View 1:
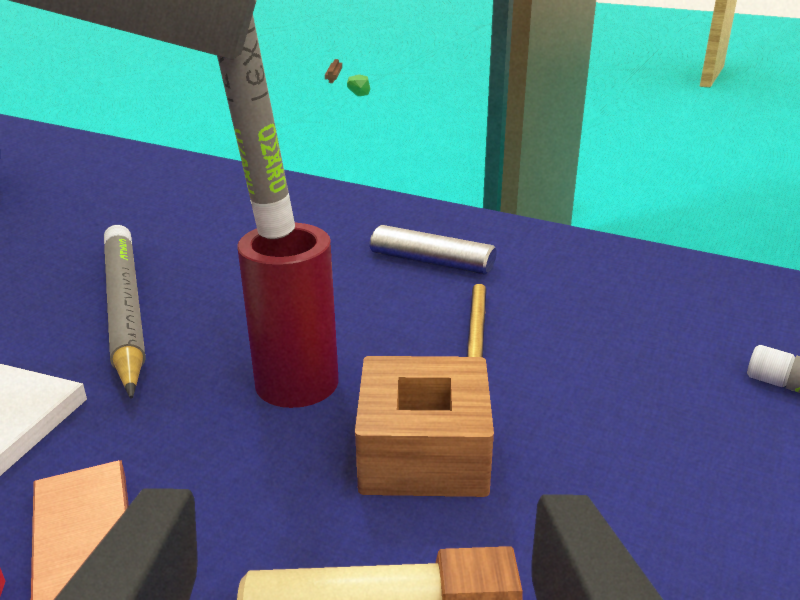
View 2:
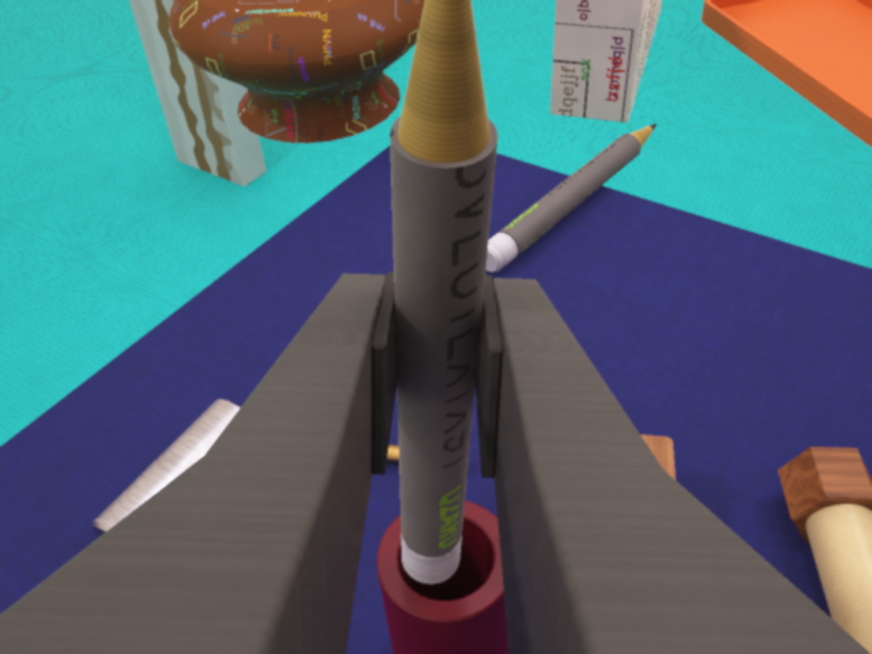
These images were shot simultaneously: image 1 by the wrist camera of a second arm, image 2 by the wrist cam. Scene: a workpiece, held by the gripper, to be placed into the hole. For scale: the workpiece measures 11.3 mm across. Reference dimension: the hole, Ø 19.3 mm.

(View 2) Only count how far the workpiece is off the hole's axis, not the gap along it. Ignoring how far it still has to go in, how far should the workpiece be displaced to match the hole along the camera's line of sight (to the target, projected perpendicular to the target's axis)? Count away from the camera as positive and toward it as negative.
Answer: +2 mm

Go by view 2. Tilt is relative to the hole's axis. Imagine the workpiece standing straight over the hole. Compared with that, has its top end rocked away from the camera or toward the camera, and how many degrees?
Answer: Toward the camera, 6 degrees.

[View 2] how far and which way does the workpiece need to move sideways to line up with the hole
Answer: 3 mm right

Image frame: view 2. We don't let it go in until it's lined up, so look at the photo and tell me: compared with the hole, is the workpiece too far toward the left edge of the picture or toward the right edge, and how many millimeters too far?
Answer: Toward the left edge, 3 mm

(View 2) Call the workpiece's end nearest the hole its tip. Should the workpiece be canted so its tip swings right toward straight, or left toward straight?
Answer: Right

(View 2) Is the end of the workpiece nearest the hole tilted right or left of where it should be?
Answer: left

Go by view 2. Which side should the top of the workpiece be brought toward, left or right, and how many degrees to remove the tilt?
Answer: Left, 3°
